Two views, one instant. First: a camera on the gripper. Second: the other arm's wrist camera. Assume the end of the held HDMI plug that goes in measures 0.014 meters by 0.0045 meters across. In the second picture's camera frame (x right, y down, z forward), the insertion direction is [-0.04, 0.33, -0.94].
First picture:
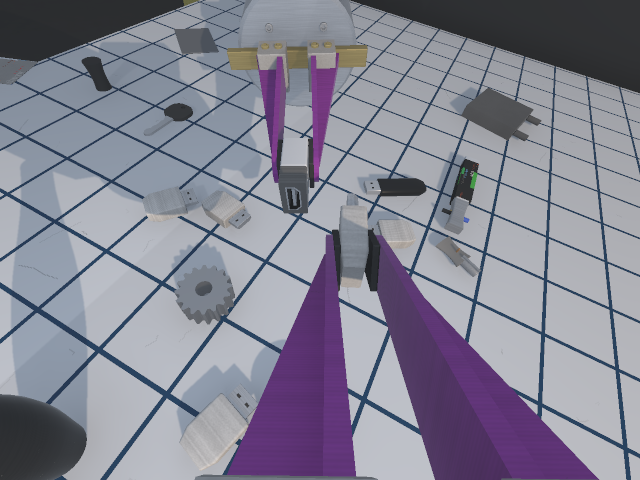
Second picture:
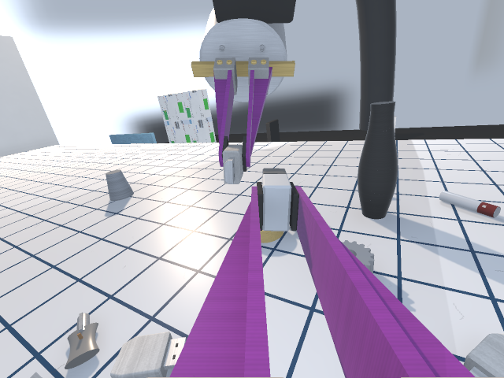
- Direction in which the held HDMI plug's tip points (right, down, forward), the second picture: [-0.08, 0.37, -0.92]

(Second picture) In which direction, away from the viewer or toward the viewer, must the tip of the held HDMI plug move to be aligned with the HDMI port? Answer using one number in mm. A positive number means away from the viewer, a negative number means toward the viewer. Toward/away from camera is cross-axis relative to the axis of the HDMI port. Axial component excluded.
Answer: 2.0

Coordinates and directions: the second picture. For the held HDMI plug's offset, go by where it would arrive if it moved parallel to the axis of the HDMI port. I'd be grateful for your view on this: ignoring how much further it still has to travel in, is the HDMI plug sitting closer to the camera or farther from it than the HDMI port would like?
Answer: closer
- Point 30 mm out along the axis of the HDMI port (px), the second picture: [271, 172]
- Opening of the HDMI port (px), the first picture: [294, 199]
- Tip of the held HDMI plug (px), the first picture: [351, 204]
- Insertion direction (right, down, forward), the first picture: [0.01, -0.85, 0.53]
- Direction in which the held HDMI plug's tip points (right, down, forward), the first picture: [0.05, -0.83, 0.56]
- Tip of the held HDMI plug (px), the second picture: [228, 172]

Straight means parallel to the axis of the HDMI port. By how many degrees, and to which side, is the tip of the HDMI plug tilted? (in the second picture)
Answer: 2.1° to the left

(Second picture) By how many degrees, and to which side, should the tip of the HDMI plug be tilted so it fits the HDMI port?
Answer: 2.1° to the right

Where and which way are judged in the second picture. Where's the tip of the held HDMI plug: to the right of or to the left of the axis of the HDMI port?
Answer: Left
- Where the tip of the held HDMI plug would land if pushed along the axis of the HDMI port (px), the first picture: [350, 190]
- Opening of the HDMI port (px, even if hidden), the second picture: [273, 187]
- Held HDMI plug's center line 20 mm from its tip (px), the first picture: [351, 244]
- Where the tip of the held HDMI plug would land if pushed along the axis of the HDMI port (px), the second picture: [226, 176]

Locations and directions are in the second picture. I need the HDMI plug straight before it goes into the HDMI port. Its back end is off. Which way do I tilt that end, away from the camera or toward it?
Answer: Away from the camera.

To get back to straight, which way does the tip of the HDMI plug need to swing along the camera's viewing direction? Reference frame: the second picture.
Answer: Toward the camera
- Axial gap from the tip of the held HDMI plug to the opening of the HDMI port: 7.6 mm
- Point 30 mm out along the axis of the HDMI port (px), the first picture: [289, 257]
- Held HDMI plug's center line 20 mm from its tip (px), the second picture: [234, 163]

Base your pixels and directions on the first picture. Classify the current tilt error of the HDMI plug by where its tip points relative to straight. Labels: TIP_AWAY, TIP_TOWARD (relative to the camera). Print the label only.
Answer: TIP_AWAY

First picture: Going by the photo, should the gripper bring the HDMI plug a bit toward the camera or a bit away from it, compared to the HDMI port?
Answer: A bit away from the camera, 6.0 mm.
